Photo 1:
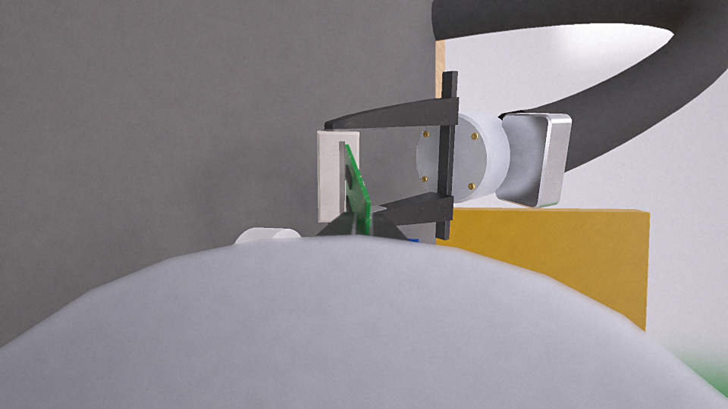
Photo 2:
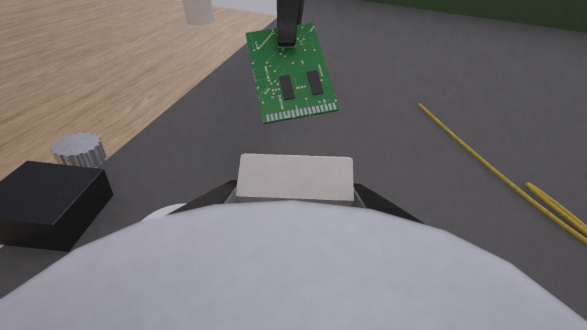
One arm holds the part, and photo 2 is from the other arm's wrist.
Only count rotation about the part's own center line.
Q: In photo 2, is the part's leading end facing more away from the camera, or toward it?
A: toward
